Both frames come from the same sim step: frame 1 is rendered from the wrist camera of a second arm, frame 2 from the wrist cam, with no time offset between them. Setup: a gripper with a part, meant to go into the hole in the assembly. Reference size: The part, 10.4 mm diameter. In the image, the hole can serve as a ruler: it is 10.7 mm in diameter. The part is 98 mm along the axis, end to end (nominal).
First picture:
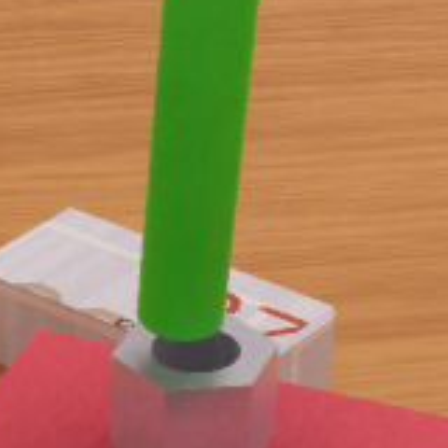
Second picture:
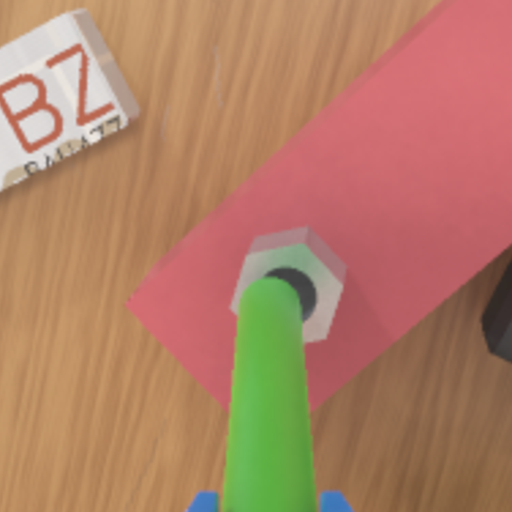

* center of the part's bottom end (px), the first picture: [180, 314]
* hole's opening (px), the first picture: [195, 349]
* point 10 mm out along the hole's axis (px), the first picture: [198, 275]
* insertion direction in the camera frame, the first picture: [-0.05, 0.83, 0.56]
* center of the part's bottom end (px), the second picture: [269, 307]
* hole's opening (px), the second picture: [286, 297]
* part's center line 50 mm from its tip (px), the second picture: [269, 413]
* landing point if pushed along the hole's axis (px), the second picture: [271, 301]
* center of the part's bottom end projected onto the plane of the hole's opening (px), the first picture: [179, 340]
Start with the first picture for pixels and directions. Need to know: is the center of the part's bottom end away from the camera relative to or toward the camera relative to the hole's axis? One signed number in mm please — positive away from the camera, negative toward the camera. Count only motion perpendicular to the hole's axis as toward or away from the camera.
1.8
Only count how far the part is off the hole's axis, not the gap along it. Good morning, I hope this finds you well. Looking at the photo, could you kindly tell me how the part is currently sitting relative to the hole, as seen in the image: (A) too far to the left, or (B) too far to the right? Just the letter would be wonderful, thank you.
A
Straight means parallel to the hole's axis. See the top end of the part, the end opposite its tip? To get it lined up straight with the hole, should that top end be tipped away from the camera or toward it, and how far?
Away from the camera, 5.0 degrees.
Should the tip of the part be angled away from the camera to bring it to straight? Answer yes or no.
no
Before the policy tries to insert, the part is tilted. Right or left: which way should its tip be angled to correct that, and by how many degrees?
Right, 3.2 degrees
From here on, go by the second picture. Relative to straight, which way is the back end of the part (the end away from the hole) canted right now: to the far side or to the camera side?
Camera side
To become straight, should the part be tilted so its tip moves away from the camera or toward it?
It should be tilted so its tip moves toward the camera.
